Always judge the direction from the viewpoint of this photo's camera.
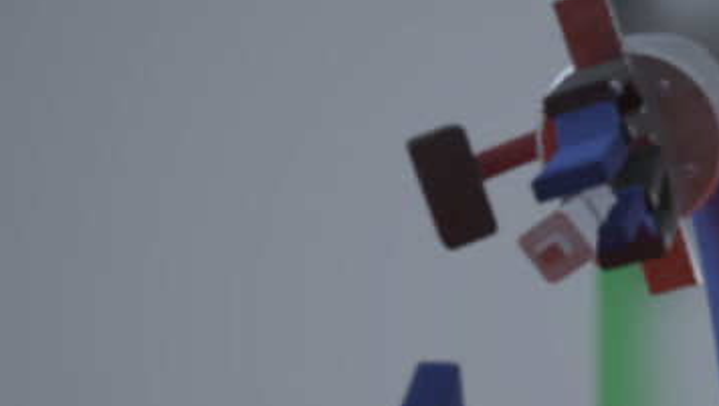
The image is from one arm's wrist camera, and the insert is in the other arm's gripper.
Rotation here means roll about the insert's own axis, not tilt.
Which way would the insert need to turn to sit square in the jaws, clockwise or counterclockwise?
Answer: clockwise
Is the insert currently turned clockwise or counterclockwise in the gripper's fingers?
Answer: counterclockwise
